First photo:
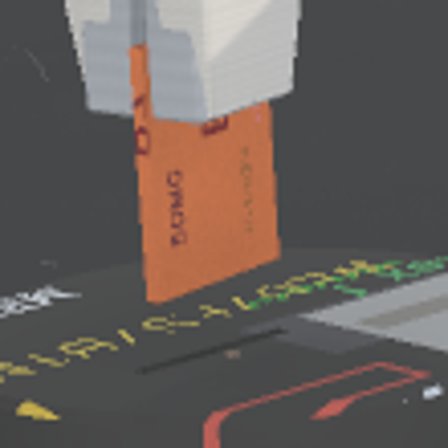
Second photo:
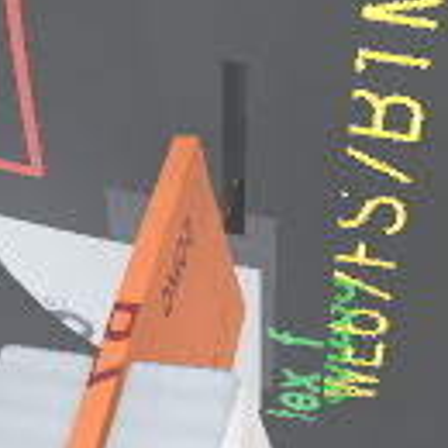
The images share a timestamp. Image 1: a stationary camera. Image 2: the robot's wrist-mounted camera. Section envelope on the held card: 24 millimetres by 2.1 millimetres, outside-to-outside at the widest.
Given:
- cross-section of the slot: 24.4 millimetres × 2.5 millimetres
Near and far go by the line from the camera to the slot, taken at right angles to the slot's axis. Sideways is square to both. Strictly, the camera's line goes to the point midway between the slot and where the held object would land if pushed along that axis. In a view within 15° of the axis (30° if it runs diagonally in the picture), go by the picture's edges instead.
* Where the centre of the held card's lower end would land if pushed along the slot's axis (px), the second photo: (232, 163)
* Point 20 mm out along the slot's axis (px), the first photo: (201, 195)
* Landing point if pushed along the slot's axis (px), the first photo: (218, 349)
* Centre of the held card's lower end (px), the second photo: (213, 228)
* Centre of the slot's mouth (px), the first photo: (211, 350)
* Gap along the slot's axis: 8.9 mm
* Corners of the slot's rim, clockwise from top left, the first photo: (131, 370), (277, 328), (290, 331), (144, 374)
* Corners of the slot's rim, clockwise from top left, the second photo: (221, 60), (247, 64), (244, 236), (222, 232)
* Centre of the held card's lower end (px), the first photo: (214, 280)
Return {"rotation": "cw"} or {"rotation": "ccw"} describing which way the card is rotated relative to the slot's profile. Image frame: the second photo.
{"rotation": "ccw"}
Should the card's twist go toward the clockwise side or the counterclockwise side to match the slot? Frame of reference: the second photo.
clockwise
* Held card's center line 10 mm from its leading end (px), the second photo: (189, 310)
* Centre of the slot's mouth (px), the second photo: (233, 155)
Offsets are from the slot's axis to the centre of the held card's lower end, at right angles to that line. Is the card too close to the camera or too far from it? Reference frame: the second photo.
Too far
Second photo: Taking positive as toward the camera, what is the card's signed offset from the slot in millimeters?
-1.1 mm
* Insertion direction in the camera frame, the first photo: [0.07, 0.92, 0.40]
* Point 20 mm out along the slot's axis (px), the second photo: (186, 313)
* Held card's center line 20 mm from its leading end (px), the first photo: (203, 123)
